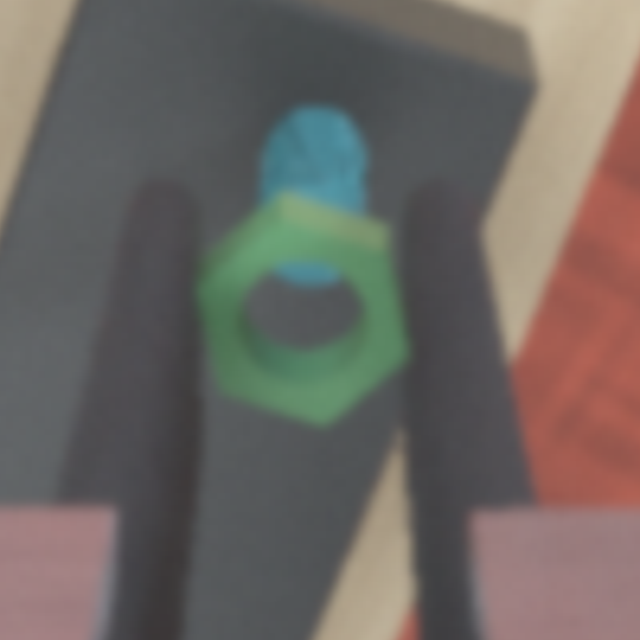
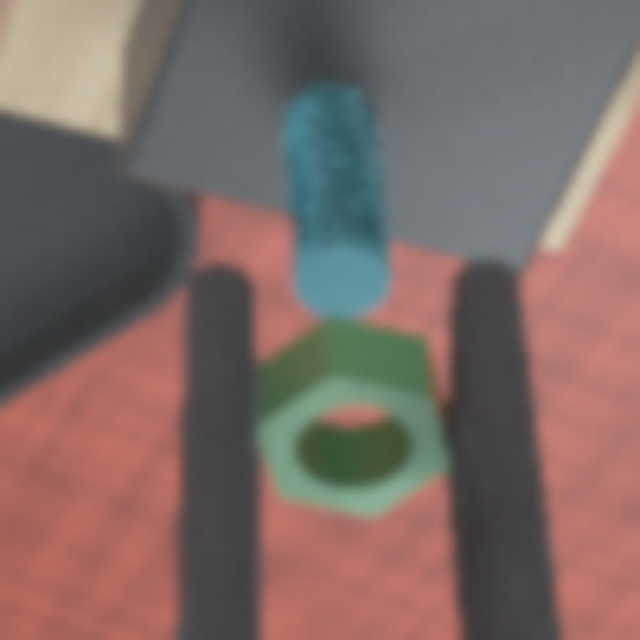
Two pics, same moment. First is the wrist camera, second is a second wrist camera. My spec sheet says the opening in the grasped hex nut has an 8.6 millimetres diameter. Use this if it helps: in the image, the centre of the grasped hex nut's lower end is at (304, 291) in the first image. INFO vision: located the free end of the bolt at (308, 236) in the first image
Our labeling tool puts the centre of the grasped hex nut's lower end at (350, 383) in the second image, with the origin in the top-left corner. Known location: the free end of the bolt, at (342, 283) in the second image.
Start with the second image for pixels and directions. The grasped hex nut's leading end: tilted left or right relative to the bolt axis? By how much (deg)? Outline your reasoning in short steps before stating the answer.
Leading end at (350, 383)
10 mm back along its center line: (355, 481)
If it were straight, that would be at (357, 477)
The difference has a component of 1.6 px left
At about 14.1 px/mm, that's 1.6 / 14.1 = 0.1 mm
Its rear end leans asin(0.1 / 10) = 1° that way, so its leading end points right
=> right, 1°

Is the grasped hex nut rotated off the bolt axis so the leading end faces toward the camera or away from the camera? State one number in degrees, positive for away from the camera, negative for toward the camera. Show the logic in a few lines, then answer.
If it were straight, the grasped hex nut would be seen about 42° from end-on
It's seen about 44° from end-on
Its rear end leans 44 - 42 = 2° away from the camera, so its leading end points toward the camera
=> -2
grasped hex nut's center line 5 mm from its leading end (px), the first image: (303, 314)
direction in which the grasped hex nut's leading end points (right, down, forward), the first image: [0.01, -0.29, 0.96]
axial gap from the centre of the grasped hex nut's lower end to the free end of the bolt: 11.6 mm
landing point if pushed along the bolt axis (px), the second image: (342, 282)
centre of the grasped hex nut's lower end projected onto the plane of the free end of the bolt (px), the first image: (308, 237)
